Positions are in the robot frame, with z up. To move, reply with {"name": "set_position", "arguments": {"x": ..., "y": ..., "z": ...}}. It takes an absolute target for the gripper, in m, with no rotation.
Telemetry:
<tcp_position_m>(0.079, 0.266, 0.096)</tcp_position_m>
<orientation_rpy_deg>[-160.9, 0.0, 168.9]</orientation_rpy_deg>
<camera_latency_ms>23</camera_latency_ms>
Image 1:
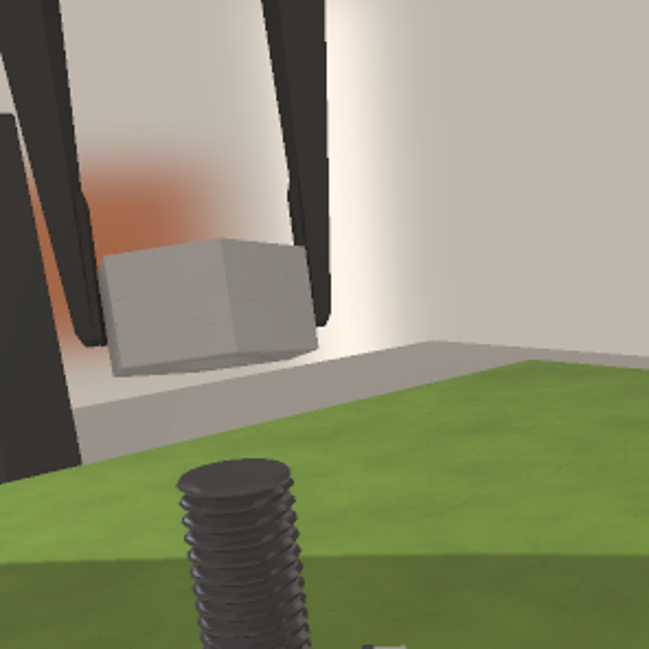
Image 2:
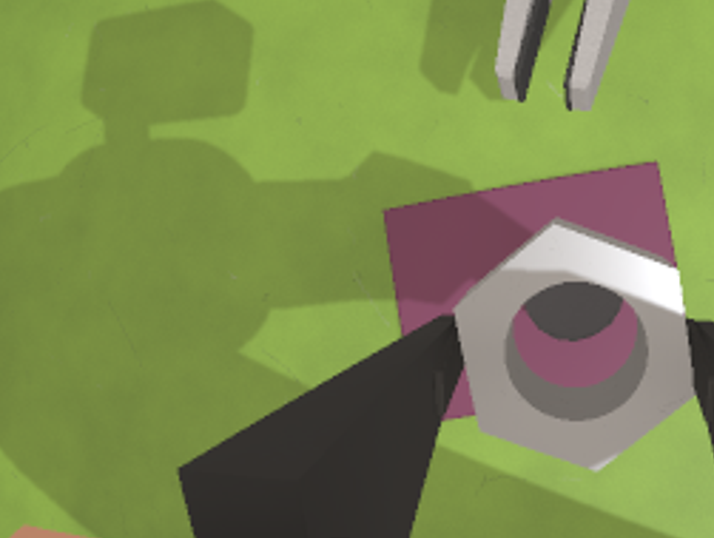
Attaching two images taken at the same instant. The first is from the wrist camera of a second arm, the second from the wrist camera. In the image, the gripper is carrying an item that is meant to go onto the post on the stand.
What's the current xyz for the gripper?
(0.079, 0.266, 0.096)
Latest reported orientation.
[-160.9, 0.0, 168.9]
